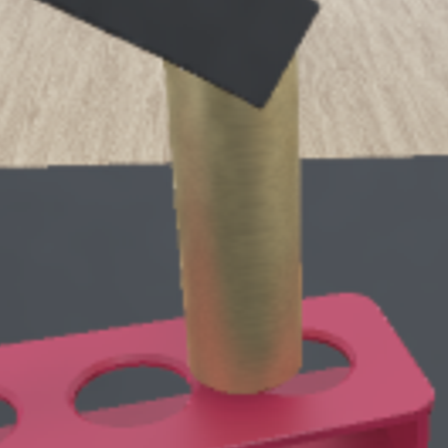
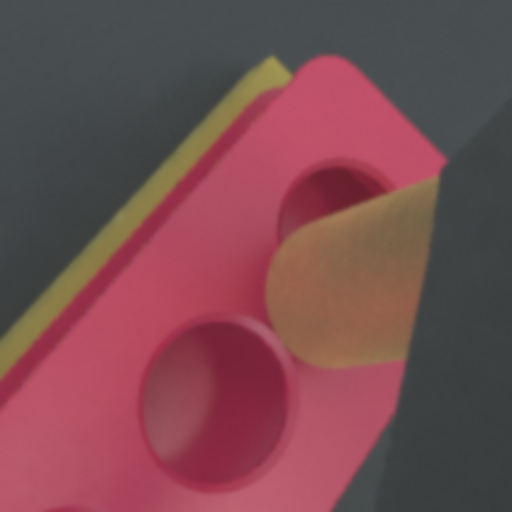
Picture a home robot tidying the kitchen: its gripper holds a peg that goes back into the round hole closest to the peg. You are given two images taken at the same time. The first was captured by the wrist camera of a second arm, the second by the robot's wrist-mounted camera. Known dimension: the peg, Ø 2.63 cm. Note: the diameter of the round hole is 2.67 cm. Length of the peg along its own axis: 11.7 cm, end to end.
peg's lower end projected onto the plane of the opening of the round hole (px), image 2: (320, 296)
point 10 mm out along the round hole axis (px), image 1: (295, 325)
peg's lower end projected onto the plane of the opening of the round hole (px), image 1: (247, 376)
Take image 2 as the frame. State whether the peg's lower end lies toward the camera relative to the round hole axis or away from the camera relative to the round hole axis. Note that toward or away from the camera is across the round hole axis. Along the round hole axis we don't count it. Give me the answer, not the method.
toward
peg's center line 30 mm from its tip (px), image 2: (409, 273)
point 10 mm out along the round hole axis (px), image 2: (372, 224)
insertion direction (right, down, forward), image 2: [-0.51, 0.32, 0.80]
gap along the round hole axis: 3 mm
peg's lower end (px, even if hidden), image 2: (327, 294)
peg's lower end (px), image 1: (246, 366)
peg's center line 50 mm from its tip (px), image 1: (236, 172)
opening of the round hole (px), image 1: (296, 360)
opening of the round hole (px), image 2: (347, 233)
